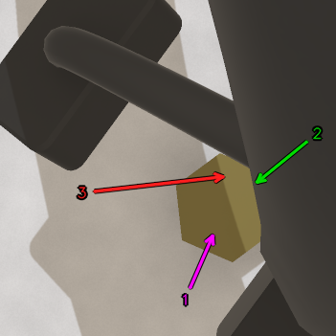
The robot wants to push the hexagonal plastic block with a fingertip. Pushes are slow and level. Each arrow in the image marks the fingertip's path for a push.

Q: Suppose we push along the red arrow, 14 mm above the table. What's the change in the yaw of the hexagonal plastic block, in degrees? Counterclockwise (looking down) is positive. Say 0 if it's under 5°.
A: -41

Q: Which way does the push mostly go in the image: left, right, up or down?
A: right

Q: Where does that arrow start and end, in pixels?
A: From (94, 191) to (222, 176)
